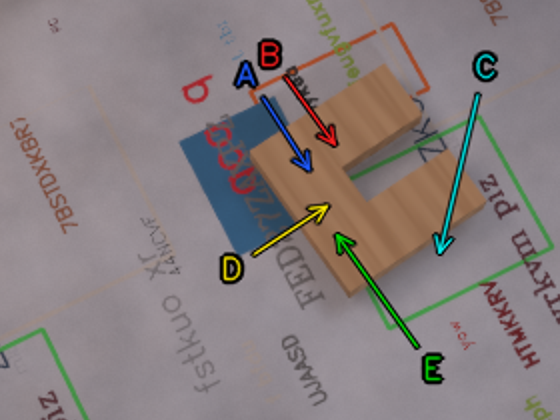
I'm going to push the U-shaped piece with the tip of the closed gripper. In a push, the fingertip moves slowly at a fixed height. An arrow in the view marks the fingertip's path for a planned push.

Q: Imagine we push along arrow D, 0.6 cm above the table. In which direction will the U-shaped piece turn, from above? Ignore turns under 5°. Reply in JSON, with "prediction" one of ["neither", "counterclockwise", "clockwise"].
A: {"prediction": "neither"}
